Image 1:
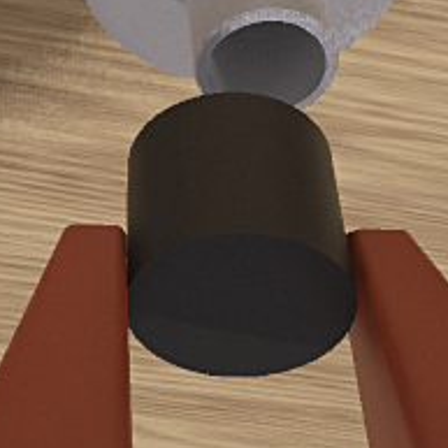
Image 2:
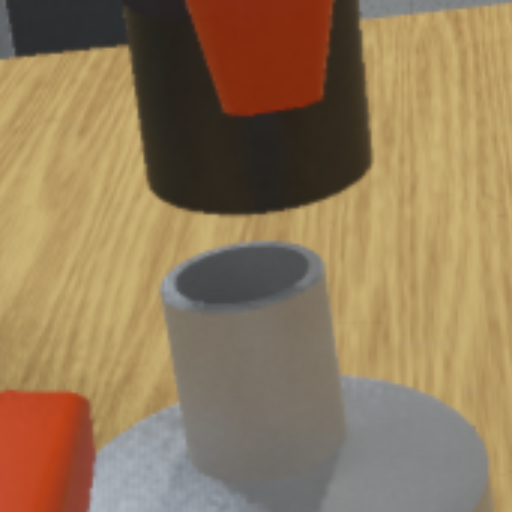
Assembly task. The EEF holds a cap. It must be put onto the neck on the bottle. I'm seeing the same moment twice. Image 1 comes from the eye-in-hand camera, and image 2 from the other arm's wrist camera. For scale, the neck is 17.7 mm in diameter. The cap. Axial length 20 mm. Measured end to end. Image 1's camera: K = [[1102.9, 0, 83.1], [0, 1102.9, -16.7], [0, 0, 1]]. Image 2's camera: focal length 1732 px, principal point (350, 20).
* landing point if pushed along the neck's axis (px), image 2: (278, 289)
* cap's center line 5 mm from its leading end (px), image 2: (255, 123)
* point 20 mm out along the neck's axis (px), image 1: (290, 187)

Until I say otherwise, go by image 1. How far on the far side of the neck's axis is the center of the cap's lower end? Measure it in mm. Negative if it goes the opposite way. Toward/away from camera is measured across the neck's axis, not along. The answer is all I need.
1.9

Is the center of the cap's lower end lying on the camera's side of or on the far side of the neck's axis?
far side
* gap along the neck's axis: 13.5 mm
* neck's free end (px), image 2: (242, 273)

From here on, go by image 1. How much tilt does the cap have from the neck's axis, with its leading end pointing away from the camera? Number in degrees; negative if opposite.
-1
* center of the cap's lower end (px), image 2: (260, 169)
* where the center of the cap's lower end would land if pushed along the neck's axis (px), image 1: (218, 87)
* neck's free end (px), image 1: (266, 68)
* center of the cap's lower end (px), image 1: (228, 165)
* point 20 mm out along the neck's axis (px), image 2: (214, 97)

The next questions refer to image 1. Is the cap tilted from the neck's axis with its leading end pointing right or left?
right

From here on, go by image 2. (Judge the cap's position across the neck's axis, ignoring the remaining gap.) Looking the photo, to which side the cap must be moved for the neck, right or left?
Left

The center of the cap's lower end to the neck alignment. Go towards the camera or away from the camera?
away

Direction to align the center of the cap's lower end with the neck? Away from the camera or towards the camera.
away
